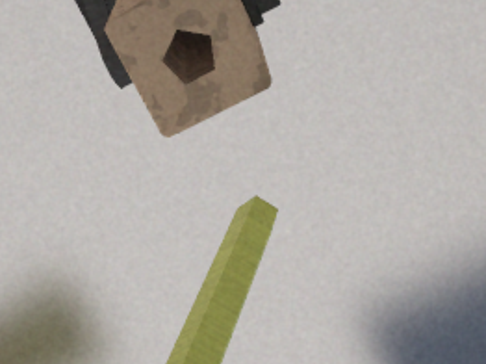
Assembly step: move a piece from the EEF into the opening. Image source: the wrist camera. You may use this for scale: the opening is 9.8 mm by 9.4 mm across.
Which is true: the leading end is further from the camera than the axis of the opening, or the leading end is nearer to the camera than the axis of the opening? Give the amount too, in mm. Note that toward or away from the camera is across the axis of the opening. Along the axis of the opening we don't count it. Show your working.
Leading end at [258, 213], opening at [190, 56]
Gap along the axis ≈ 3.9 mm
Pushed straight in, it lands at [257, 204]
Its miss has a component of 154.8 px further from the camera
Scale that way ≈ 5.01 px/mm
Offset = 154.8 / 5.01 = 30.9 mm
Answer: Further, 30.9 mm
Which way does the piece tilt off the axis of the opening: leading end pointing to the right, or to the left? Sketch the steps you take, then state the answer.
Leading end at [258, 213]
30 mm back along its center line: [218, 309]
If it were straight, that would be at [272, 294]
The difference has a component of 54.6 px to the left
At about 5.96 px/mm, that's 54.6 / 5.96 = 9.2 mm
Its rear end leans asin(9.2 / 30) = 18° that way, so its leading end points to the right
Answer: Right
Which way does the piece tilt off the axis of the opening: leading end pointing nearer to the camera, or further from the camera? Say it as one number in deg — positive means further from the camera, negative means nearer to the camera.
-6
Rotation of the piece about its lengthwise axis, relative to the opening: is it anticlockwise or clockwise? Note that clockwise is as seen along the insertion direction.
Clockwise
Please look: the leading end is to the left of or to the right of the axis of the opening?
Right
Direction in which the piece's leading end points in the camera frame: [0.30, -0.65, 0.69]
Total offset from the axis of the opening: 32.5 mm
